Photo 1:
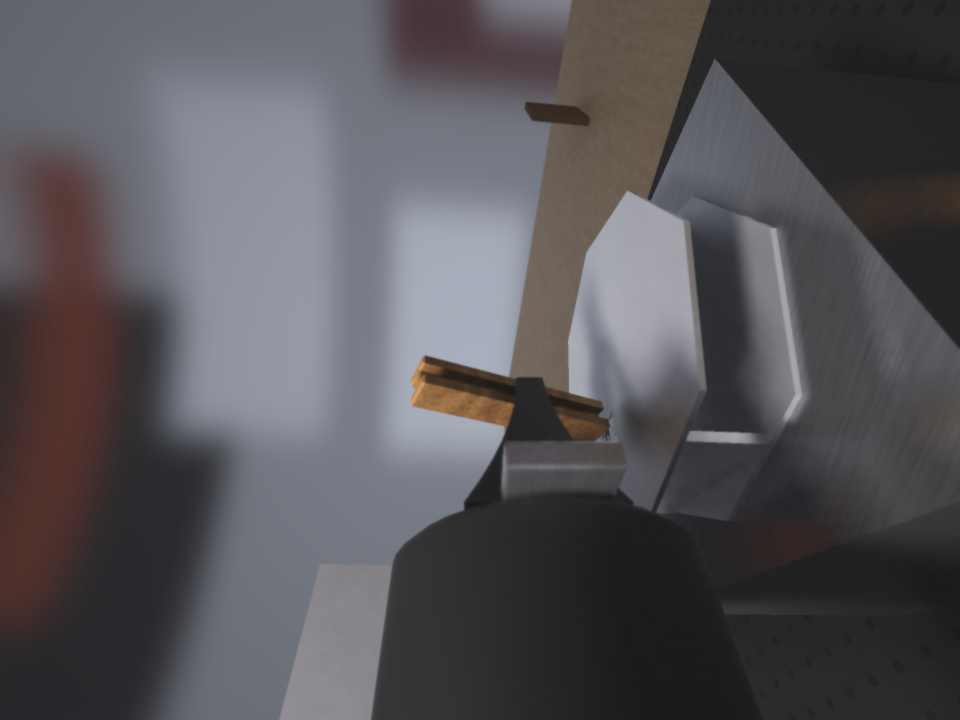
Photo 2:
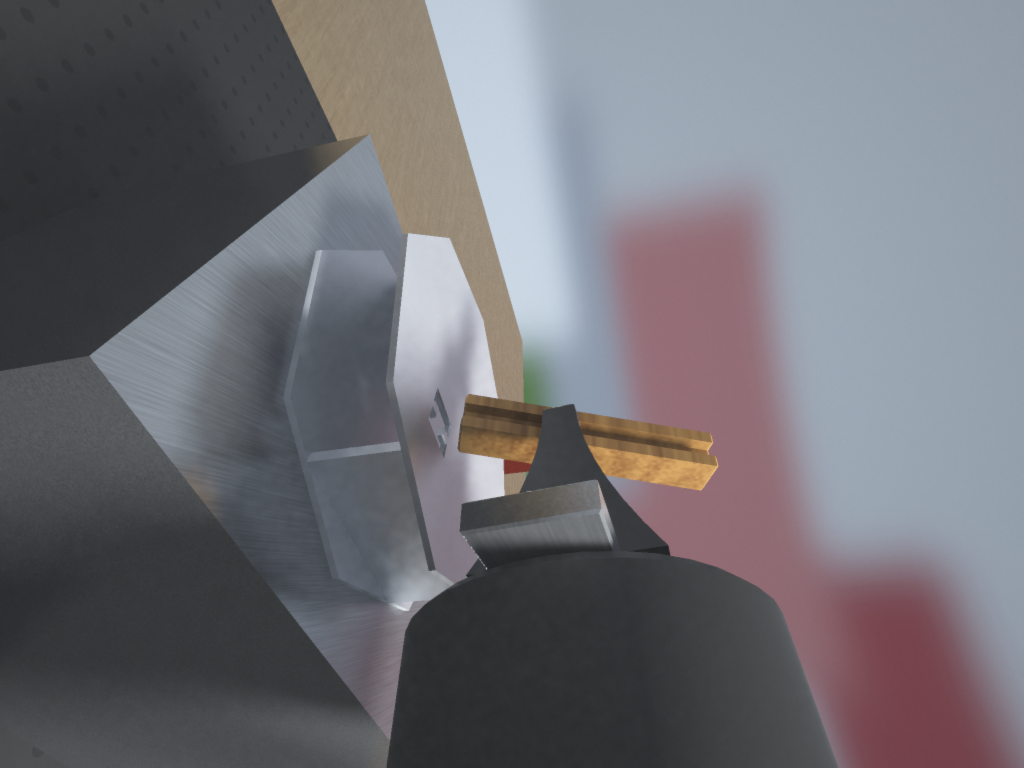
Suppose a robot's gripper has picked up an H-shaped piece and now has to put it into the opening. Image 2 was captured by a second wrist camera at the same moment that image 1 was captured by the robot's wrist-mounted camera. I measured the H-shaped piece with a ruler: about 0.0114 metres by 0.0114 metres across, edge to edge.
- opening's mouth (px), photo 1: (608, 435)
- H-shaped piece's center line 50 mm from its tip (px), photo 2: (640, 451)
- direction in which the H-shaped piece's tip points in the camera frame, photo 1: [0.90, 0.24, 0.36]
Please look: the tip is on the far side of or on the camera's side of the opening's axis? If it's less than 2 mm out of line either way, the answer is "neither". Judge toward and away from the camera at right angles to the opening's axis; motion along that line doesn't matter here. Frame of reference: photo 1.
neither
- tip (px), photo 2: (461, 422)
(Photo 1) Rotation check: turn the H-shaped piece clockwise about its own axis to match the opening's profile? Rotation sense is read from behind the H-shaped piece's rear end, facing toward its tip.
yes
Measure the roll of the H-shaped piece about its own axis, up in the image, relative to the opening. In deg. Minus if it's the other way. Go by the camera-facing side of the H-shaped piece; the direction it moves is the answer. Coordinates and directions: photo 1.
8.8
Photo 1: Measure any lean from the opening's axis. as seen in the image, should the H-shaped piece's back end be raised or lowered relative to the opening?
it should be lowered.
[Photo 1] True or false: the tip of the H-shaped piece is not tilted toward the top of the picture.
True
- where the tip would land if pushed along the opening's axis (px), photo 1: (610, 424)
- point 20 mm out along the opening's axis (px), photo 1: (554, 433)
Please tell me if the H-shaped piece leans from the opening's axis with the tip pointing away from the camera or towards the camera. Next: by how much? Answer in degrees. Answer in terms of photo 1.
away, 18.6°
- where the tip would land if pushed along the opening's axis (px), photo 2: (445, 424)
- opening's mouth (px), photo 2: (440, 422)
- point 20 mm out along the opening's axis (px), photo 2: (514, 412)
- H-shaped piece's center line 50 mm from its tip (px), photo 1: (472, 393)
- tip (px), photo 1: (597, 423)
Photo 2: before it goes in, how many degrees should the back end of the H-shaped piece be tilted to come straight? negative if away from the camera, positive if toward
+12.3°
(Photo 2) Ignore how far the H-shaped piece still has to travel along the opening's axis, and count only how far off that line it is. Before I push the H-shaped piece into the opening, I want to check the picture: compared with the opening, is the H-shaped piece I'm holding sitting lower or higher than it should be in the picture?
lower
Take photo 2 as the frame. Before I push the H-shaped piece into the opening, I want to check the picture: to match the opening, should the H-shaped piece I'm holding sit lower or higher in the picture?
higher
